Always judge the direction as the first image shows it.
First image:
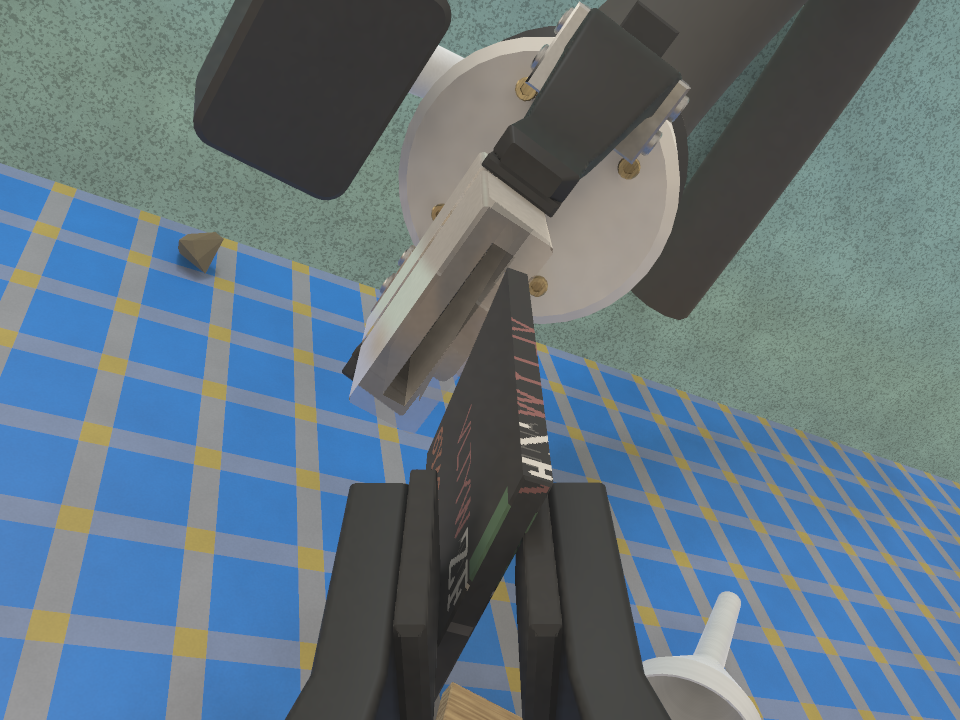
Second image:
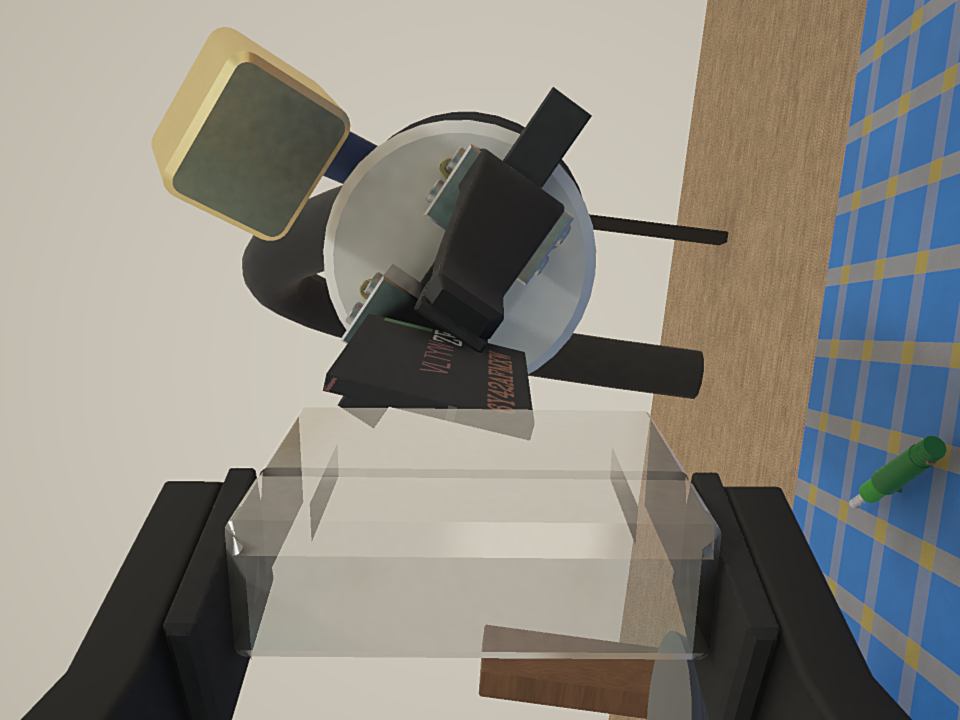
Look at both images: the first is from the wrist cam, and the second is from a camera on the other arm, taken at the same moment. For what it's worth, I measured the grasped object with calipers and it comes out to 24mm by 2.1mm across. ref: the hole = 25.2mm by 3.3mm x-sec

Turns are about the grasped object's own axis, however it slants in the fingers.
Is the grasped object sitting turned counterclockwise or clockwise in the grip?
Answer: clockwise
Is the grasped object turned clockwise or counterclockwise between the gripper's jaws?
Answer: clockwise
